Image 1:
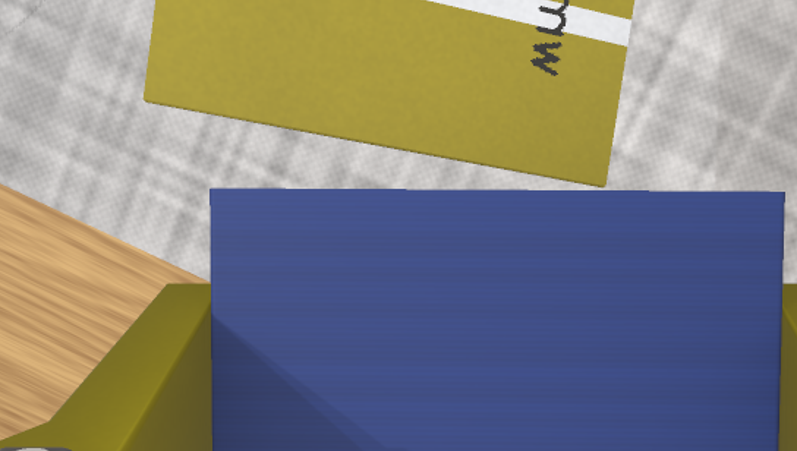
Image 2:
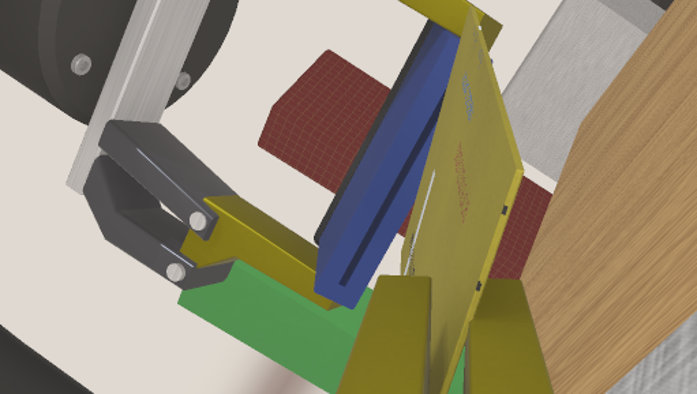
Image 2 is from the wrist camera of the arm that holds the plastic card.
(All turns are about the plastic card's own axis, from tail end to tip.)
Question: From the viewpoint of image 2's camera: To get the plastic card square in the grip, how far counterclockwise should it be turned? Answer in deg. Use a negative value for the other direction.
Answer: 14
